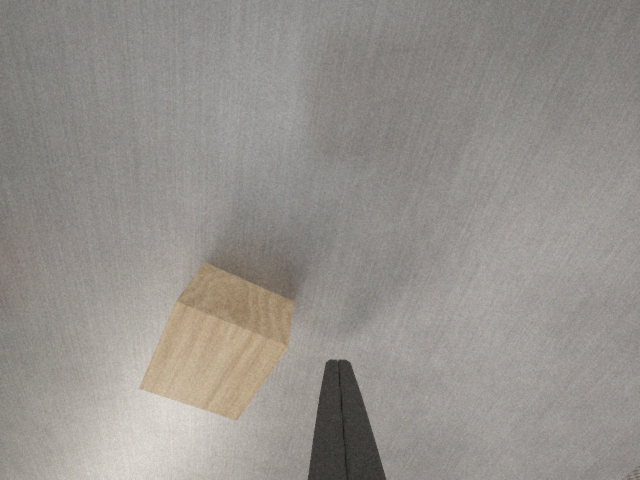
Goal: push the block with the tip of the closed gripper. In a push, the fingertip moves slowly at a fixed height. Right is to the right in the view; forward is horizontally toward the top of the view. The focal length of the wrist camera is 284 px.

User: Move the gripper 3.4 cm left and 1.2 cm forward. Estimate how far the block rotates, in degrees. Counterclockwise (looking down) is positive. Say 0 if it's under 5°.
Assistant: 0
